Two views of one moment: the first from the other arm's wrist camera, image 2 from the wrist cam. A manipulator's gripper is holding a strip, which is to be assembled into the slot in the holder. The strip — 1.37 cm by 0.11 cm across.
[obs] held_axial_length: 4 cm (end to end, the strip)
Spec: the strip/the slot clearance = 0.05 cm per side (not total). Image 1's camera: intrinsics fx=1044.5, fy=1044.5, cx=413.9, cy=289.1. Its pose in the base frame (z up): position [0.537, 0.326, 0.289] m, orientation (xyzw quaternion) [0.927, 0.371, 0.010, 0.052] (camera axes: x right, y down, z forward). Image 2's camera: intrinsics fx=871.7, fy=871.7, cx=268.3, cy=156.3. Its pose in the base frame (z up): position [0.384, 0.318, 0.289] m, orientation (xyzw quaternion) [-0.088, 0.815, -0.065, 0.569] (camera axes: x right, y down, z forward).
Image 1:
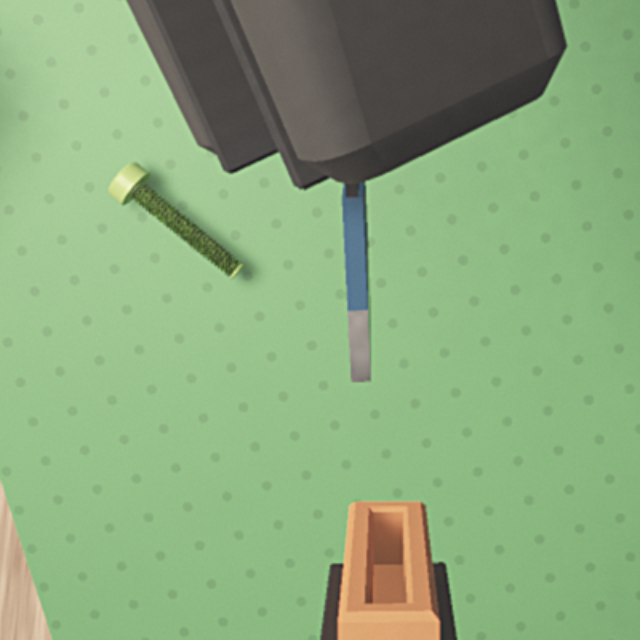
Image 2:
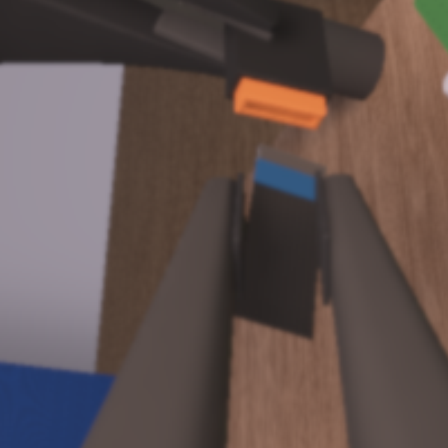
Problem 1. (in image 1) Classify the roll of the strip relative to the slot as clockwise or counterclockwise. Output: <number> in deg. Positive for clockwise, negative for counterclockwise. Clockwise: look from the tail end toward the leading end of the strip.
-0.5
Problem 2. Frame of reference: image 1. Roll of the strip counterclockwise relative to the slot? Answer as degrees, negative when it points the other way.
0.5
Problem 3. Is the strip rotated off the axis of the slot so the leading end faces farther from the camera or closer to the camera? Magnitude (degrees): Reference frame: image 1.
10.0 degrees farther
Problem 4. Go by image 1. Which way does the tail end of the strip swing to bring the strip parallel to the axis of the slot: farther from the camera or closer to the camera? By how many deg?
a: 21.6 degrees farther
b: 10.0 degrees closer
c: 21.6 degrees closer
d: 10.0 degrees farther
d
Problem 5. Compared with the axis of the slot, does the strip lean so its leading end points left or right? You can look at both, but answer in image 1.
right
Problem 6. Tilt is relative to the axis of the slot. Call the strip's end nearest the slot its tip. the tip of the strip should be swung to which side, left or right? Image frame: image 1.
left
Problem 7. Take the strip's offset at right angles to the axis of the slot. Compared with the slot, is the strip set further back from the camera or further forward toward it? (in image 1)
Further back
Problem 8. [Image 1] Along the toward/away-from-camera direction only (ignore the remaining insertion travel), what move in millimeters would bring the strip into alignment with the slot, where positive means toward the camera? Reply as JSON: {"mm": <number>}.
{"mm": 1.1}
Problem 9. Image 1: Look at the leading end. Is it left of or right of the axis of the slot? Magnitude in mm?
1.5 mm left
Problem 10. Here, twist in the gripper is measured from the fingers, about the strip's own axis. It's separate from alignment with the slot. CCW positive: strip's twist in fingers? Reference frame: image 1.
-21.9°
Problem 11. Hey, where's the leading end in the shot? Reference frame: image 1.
[362, 337]
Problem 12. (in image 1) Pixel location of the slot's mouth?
[388, 549]
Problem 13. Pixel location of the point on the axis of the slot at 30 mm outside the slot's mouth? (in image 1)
[386, 36]
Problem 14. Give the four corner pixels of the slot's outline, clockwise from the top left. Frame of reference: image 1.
[373, 507], [402, 507], [407, 600], [370, 601]
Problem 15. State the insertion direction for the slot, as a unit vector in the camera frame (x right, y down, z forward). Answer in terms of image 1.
[0.00, 0.99, 0.13]
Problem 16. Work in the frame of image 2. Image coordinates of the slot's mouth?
[281, 113]
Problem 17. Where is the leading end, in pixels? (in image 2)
[293, 156]
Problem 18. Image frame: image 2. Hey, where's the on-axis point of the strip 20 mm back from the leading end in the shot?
[283, 234]
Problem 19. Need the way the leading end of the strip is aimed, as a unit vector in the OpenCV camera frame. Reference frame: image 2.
[0.10, -0.68, 0.72]
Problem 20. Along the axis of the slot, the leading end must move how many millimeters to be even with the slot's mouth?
12.7 mm
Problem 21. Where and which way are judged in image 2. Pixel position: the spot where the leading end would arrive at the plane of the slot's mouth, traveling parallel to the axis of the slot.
[288, 110]
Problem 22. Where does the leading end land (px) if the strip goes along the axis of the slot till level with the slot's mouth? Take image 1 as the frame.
[363, 542]
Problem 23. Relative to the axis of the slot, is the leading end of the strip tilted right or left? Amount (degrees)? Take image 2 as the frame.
8.2 degrees right
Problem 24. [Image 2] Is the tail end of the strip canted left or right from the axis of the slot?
left
